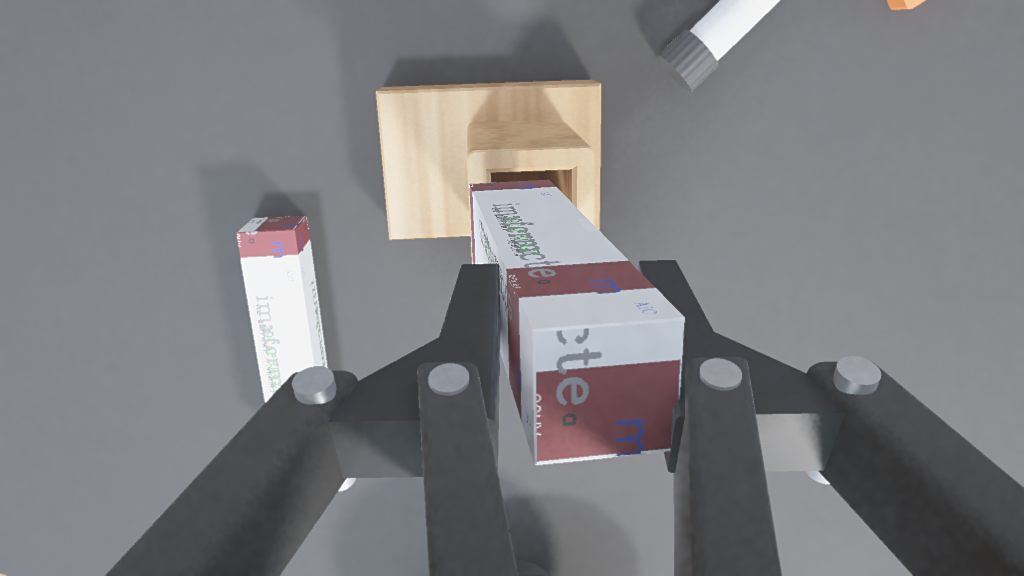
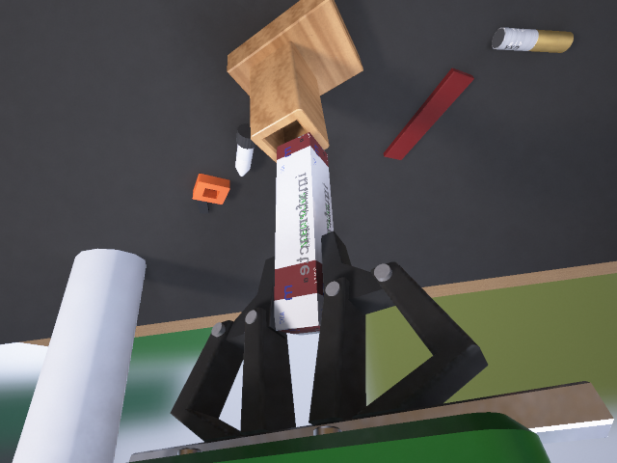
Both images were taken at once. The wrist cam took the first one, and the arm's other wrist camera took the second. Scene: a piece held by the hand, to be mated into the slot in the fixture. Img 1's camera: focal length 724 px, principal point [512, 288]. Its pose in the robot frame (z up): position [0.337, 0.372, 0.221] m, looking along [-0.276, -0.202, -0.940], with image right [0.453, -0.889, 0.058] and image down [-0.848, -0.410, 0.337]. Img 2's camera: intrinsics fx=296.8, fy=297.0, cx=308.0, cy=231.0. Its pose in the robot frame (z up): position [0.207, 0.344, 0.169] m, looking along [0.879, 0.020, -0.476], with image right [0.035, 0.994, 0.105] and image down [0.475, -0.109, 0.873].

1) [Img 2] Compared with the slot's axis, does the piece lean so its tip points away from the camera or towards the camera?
Towards

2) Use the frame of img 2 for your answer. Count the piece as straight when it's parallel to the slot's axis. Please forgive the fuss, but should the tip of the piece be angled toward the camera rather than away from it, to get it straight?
No

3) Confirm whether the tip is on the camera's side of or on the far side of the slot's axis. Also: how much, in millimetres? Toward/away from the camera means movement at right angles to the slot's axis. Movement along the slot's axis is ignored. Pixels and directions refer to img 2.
Camera's side, 2.3 mm

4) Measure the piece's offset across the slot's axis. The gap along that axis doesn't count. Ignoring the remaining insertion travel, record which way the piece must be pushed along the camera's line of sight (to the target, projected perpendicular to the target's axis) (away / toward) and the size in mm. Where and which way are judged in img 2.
Away, 2.3 mm

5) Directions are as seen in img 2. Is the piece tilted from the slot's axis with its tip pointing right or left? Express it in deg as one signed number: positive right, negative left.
4

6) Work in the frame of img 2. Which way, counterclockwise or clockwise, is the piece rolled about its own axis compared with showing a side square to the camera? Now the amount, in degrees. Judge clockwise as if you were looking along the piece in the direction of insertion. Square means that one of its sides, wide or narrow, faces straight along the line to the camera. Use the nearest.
Counterclockwise, 30°

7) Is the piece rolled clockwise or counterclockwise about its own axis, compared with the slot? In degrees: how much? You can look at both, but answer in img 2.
0°

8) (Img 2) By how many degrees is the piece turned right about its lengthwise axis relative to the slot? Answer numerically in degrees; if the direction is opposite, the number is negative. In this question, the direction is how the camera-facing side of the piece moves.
0
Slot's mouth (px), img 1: [532, 211]
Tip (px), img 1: [510, 220]
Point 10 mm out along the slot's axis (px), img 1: [536, 223]
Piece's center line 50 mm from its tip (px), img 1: [558, 305]
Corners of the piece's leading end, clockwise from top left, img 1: [469, 183], [548, 179], [549, 255], [472, 260]
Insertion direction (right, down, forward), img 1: [-0.06, -0.34, 0.94]
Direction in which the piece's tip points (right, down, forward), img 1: [-0.14, -0.33, 0.93]
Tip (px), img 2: [302, 150]
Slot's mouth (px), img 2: [291, 142]
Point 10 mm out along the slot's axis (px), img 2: [292, 159]
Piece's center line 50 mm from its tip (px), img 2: [306, 254]
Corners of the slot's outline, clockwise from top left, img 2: [264, 139], [296, 121], [316, 145], [286, 161]
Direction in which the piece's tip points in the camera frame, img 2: [-0.03, -0.90, 0.44]
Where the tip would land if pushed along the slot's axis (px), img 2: [301, 137]
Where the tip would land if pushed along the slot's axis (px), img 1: [508, 211]
